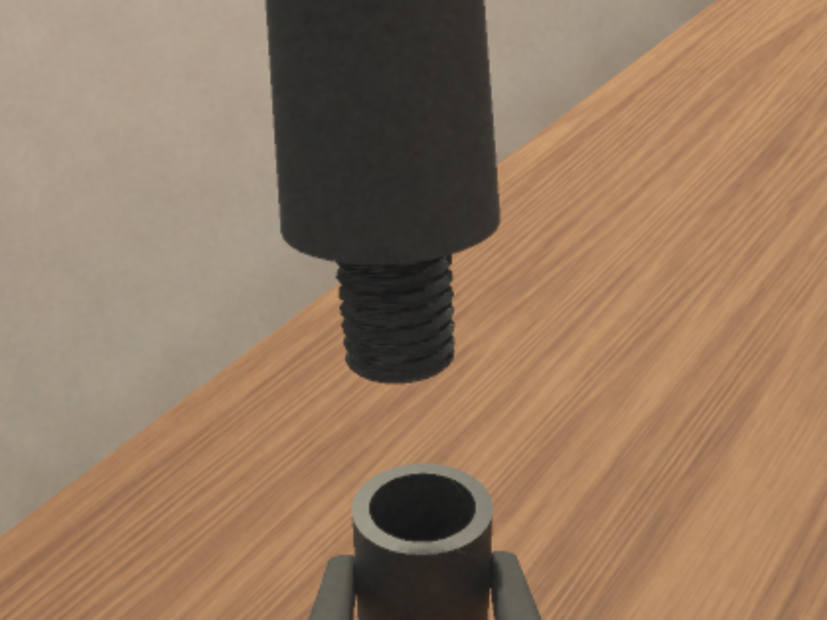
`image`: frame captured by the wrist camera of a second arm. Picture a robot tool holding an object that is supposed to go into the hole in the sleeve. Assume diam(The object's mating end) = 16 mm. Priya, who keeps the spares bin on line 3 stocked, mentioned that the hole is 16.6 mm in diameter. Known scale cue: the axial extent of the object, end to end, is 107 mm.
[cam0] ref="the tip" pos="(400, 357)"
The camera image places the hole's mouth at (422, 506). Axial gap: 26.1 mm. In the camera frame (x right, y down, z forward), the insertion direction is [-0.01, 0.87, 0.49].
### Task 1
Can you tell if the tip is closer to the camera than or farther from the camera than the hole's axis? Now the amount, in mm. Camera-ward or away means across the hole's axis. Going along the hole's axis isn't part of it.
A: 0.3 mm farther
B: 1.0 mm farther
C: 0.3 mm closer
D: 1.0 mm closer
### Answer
B
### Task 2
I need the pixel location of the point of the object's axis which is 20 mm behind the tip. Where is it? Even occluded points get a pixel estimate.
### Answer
(391, 225)
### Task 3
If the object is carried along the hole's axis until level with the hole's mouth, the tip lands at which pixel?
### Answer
(403, 502)
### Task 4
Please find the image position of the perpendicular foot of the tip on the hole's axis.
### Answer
(421, 360)
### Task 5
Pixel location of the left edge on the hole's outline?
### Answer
(368, 507)
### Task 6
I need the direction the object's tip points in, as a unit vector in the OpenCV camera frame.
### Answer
[0.03, 0.88, 0.48]
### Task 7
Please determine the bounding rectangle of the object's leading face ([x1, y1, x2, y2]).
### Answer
[349, 334, 451, 384]
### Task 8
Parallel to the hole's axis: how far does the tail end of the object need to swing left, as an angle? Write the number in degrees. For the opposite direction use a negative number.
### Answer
-3
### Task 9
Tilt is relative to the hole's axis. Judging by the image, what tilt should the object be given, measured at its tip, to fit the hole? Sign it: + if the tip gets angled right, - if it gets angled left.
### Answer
-3°
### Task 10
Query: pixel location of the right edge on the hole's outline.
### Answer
(475, 504)
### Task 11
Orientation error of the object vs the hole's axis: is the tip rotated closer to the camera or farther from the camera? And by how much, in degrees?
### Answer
1 deg closer
